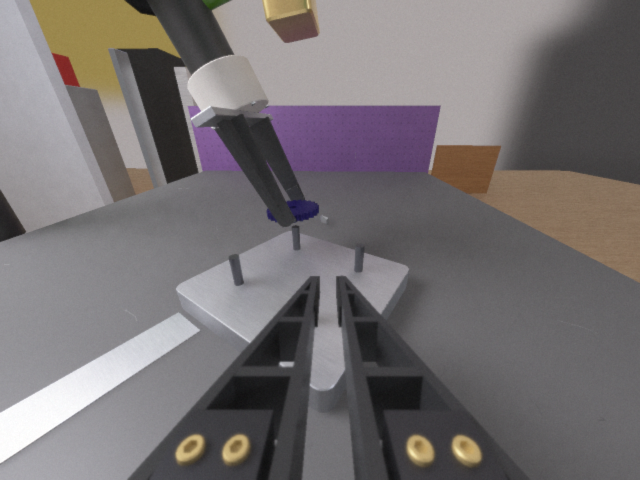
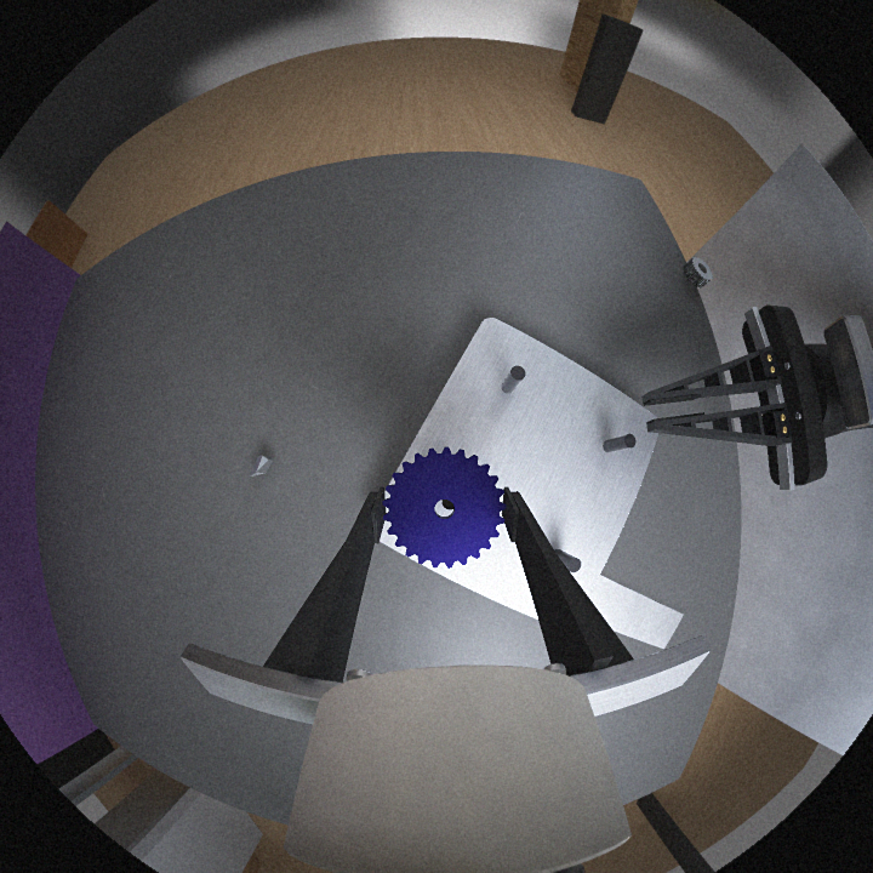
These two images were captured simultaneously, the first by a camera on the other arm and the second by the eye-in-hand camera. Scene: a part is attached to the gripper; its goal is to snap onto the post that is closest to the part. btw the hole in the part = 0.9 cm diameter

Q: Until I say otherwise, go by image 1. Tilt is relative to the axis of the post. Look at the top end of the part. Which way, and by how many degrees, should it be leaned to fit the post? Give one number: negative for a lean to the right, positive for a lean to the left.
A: -3.6°
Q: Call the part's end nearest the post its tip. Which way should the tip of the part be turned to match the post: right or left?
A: Left
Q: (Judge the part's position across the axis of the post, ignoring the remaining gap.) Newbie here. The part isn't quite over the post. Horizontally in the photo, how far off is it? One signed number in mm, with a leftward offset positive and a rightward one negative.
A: +1 mm
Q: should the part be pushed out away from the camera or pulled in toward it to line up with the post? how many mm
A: pulled in toward the camera, 4 mm
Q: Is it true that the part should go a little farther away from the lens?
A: No
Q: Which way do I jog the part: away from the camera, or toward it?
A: toward
